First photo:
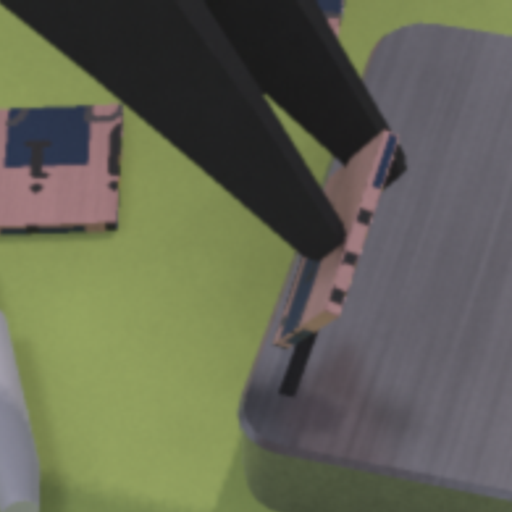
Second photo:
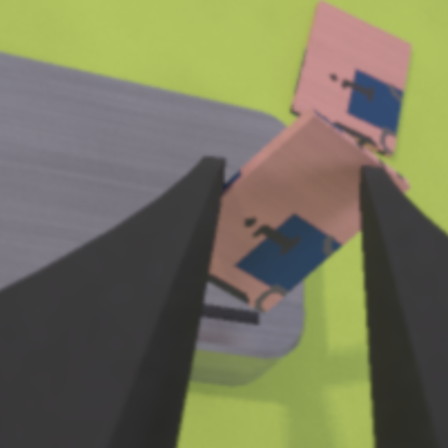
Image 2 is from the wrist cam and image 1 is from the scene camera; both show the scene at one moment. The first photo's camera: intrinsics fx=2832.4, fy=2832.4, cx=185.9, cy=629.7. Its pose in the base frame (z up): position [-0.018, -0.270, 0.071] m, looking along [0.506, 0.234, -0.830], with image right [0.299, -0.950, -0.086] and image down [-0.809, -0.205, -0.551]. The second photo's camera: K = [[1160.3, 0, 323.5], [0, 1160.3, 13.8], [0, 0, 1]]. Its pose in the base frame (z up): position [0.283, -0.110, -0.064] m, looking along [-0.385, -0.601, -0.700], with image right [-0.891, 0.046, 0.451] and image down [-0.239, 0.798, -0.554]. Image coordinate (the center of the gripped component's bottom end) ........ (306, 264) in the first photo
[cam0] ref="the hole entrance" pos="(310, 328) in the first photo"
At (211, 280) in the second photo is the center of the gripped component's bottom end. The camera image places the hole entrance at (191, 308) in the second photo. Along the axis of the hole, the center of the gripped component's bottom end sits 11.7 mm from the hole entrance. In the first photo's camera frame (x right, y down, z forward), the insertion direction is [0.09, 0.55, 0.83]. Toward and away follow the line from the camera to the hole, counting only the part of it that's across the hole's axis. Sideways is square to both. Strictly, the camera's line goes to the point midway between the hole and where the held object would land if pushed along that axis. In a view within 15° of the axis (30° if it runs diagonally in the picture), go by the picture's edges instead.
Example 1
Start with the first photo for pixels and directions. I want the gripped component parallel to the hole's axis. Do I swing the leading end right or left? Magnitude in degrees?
Right, 13.0 degrees
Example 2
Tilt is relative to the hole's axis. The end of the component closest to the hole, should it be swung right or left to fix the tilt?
It should be swung right.
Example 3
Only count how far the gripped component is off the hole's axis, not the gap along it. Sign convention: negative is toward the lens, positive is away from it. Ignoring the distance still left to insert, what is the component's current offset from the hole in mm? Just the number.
1.4
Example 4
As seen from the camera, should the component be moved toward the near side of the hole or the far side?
near
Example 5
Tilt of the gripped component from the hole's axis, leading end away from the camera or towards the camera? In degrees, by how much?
Away, 32.7 degrees
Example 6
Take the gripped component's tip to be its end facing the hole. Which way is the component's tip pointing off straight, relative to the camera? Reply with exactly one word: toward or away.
away
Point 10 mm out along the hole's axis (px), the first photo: (307, 280)
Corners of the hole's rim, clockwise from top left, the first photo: (326, 260), (343, 263), (294, 397), (277, 394)
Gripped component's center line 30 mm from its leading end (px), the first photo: (358, 225)
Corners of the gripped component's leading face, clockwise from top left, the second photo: (155, 244), (260, 304), (263, 314), (158, 254)
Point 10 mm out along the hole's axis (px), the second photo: (215, 284)
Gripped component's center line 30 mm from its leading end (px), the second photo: (353, 156)
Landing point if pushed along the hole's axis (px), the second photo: (183, 309)
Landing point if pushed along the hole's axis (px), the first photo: (311, 320)
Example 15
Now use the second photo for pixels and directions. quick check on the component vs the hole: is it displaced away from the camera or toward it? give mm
toward the camera, 1.2 mm
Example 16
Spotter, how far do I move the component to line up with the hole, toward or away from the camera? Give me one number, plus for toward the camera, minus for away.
-1.2 mm
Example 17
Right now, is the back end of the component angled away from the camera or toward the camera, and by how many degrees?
Away from the camera, 34.7 degrees
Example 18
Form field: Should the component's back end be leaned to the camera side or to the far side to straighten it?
The back end should be leaned 34.7° to the camera side.
